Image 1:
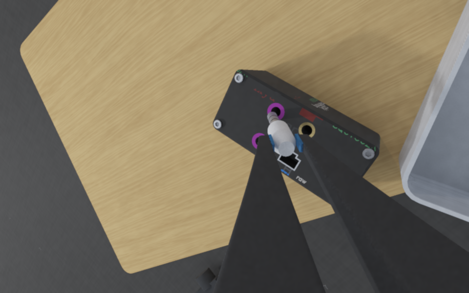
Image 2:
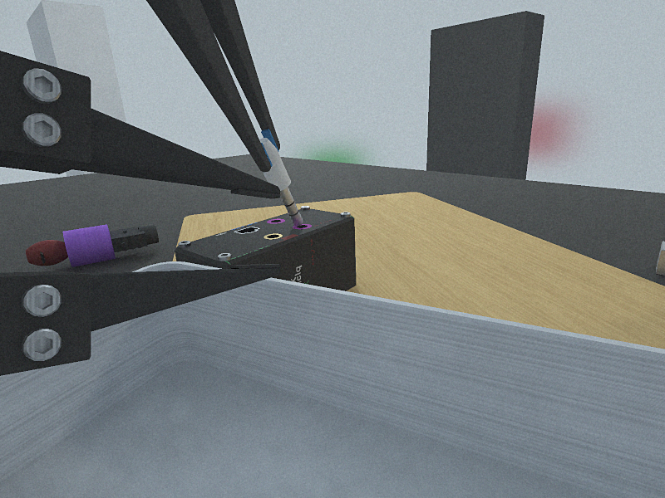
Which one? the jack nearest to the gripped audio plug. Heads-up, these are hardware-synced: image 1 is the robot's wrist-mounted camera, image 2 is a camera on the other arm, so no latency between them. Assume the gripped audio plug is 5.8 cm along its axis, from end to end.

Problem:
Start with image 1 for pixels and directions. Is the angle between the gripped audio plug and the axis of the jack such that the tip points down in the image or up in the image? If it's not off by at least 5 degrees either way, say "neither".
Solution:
up
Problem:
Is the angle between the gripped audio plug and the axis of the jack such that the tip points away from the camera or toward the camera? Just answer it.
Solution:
away
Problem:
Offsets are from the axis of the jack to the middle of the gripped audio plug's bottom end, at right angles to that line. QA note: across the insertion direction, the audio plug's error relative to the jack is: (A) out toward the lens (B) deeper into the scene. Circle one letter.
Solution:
B
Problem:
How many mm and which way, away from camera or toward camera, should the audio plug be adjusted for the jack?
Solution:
3.1 mm toward the camera.
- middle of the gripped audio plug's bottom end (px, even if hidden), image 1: (271, 115)
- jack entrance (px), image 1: (275, 111)
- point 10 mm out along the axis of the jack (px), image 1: (270, 113)
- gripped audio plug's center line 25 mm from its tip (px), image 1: (277, 127)
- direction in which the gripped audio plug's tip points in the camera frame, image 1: [-0.01, -0.37, 0.93]
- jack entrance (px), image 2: (302, 226)
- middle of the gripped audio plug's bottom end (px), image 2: (298, 223)
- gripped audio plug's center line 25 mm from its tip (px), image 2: (284, 191)
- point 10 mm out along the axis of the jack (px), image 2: (300, 210)
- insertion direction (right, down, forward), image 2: [0.05, 0.94, 0.34]
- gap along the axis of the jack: 1.2 mm
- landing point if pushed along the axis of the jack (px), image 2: (299, 225)
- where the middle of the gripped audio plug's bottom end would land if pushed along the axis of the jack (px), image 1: (272, 115)
